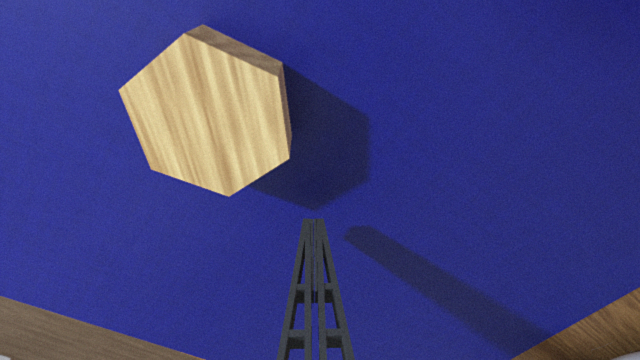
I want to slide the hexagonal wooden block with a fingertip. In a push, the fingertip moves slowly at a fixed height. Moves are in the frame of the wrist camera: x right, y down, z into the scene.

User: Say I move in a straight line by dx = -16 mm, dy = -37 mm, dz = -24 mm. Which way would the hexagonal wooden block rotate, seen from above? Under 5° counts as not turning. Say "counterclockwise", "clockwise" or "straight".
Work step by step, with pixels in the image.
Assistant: The push goes from [313, 226] to [262, 124].
In the image, it goes mostly up.
The center of mass is at [216, 115].
The push's line passes right of the center of mass.
Pushing up, right of the center of mass, turns it counterclockwise.
Answer: counterclockwise
